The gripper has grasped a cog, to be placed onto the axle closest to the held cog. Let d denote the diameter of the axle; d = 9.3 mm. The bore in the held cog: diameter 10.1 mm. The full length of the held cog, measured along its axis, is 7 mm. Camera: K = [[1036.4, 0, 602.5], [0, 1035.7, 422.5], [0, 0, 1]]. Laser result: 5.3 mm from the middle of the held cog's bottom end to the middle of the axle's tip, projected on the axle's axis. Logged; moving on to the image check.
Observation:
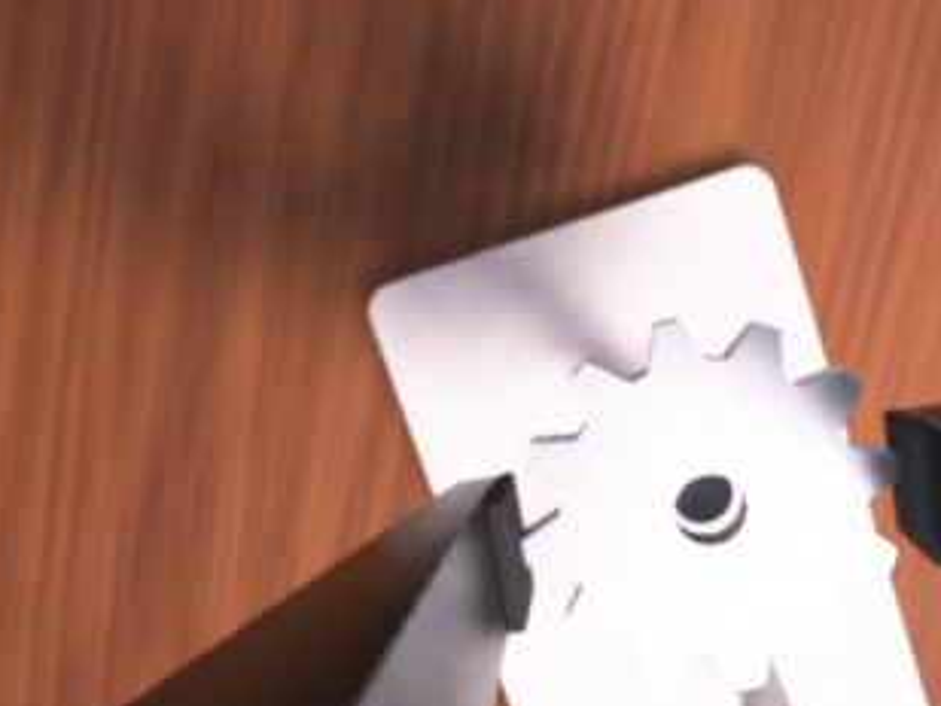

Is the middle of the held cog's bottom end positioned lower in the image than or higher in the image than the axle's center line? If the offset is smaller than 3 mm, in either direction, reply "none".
none
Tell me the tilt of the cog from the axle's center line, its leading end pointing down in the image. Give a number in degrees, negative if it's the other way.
0
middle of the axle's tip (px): [702, 493]
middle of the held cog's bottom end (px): [705, 497]
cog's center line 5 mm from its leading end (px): [709, 506]
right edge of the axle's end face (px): [734, 493]
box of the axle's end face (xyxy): [670, 462, 734, 524]
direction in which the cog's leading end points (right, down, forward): [-0.01, -0.16, 0.99]
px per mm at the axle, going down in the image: 6.8
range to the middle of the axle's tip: 15.1 cm
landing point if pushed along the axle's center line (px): [701, 489]
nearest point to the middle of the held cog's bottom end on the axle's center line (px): [705, 502]
